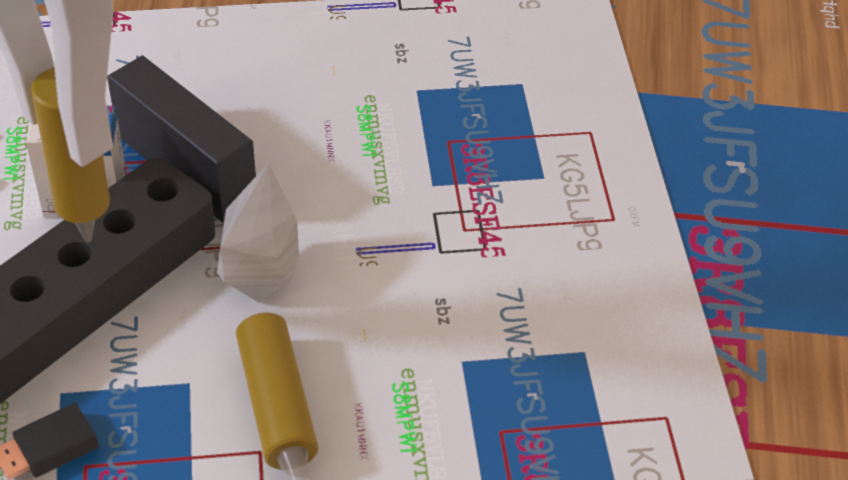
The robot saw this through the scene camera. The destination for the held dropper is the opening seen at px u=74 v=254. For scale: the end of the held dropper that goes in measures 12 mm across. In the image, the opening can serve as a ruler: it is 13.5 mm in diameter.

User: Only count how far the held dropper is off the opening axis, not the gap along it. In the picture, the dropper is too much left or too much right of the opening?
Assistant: Too much right
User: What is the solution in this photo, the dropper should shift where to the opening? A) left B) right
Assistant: A
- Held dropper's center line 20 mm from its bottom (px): [82, 206]
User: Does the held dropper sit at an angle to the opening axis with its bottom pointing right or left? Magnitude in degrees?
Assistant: 1° left
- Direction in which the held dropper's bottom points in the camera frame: [-0.06, 0.64, 0.77]
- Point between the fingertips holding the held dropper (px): [67, 131]
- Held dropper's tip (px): [88, 240]
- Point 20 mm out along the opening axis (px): [67, 221]
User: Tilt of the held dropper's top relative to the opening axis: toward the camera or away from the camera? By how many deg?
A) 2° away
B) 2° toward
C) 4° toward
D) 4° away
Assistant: B
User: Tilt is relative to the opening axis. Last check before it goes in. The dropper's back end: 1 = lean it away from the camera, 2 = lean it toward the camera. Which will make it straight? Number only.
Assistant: 1
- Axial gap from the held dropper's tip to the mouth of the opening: 23.9 mm
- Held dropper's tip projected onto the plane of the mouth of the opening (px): [96, 279]
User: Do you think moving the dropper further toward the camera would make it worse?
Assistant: Yes
